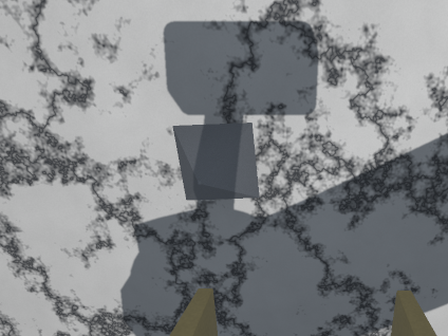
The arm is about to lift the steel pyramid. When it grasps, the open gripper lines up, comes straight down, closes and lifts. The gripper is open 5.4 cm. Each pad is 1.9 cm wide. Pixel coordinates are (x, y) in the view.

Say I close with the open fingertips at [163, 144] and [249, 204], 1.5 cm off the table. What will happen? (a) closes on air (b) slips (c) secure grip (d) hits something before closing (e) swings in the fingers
b
